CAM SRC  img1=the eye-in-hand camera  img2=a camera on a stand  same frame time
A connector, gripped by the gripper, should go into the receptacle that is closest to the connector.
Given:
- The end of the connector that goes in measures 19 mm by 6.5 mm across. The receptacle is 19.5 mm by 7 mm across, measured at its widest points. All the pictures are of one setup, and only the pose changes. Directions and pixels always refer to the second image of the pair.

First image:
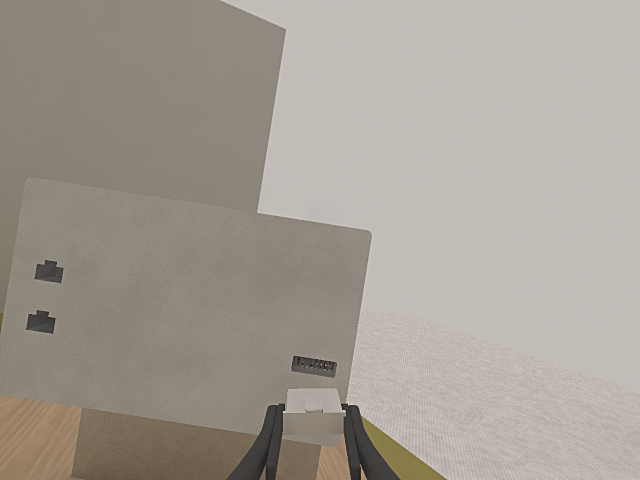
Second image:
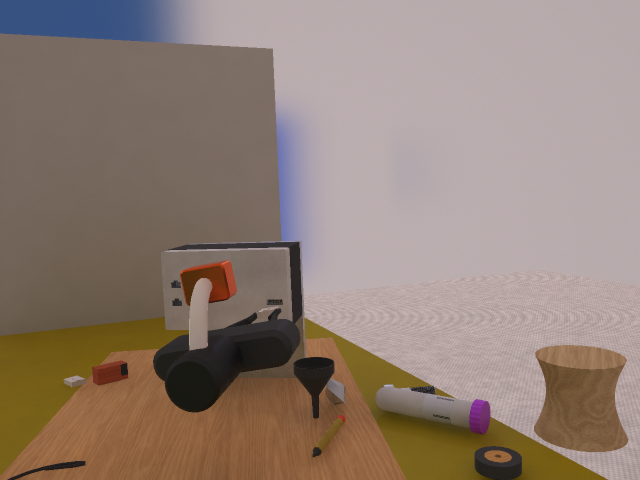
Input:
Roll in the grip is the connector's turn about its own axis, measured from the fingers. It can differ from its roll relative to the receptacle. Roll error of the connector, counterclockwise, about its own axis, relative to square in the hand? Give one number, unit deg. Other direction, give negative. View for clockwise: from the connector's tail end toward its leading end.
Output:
0
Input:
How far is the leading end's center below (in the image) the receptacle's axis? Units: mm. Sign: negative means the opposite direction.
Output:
4.8
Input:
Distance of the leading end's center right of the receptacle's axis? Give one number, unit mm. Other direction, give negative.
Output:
0.3

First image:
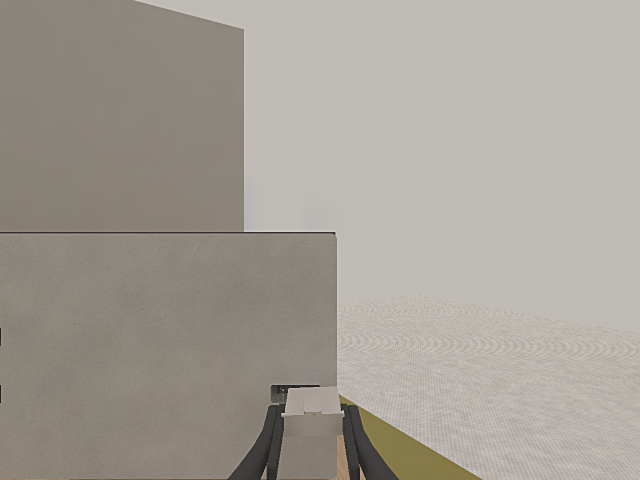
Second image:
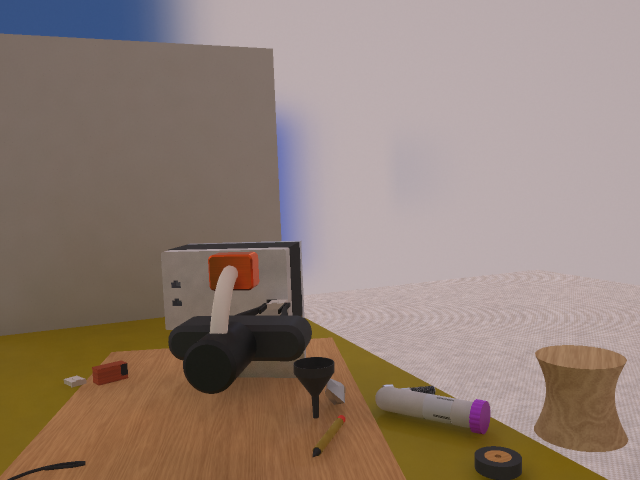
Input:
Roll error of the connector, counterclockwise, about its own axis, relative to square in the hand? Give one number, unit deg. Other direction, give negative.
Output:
2
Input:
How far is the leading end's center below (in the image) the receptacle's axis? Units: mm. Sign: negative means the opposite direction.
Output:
-0.6
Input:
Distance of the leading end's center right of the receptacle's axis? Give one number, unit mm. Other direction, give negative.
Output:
6.8

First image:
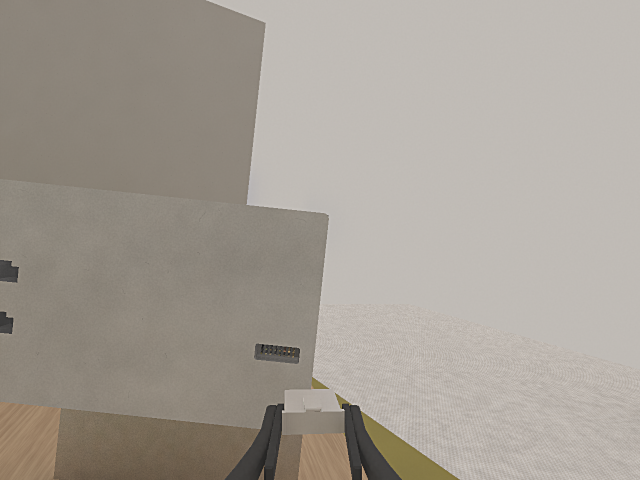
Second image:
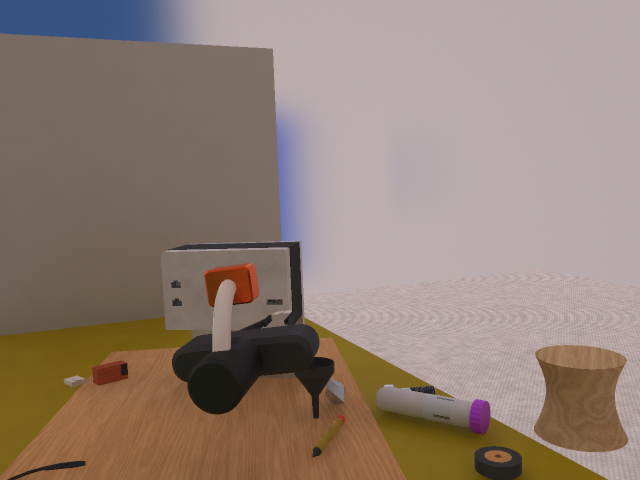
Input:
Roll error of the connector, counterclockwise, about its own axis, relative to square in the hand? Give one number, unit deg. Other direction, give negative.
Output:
0
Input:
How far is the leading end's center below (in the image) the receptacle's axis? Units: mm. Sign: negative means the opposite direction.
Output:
8.9
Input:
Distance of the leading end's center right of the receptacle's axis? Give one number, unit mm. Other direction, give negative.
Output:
15.5
